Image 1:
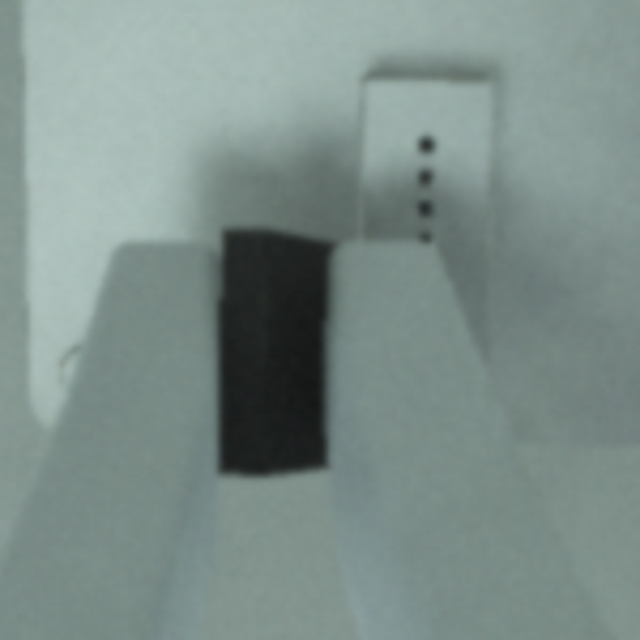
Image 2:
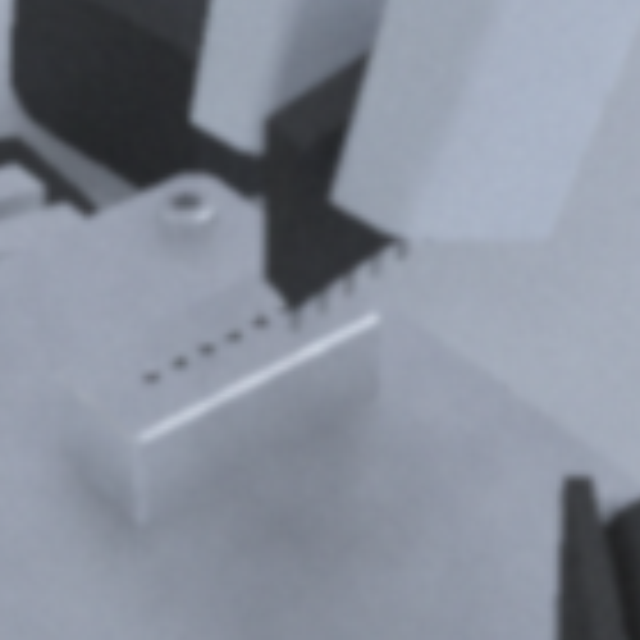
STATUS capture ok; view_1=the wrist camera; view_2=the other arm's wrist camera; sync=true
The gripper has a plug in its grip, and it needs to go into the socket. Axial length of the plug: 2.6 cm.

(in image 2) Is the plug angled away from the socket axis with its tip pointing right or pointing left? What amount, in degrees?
left, 1°

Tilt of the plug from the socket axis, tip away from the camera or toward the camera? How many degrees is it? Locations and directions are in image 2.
away, 21°

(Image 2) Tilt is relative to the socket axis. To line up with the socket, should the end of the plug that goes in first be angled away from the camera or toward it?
toward

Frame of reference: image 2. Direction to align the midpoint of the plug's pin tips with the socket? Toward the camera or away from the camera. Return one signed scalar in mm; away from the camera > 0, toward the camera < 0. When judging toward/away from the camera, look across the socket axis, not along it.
-2.5

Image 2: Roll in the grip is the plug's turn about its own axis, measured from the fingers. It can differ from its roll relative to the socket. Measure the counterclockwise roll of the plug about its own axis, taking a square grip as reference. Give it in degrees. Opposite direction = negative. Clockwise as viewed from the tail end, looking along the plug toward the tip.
-3
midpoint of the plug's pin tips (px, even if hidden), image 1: [364, 357]
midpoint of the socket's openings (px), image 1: [424, 225]
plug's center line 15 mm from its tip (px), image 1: [297, 354]
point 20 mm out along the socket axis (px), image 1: [430, 265]
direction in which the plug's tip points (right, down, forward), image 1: [0.38, 0.04, 0.92]
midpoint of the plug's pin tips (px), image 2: [362, 281]
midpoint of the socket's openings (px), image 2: [220, 340]
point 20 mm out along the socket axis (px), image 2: [208, 113]
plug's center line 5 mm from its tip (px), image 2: [365, 245]
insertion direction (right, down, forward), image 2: [0.04, 0.77, 0.63]
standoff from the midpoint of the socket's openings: 3.3 mm
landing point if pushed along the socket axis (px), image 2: [362, 316]
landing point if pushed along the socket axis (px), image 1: [364, 348]

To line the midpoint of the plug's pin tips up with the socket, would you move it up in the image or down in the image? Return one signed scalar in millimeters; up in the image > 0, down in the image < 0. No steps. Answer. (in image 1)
10.0

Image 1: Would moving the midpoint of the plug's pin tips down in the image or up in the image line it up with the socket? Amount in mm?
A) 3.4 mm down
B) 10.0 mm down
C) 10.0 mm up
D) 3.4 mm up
C
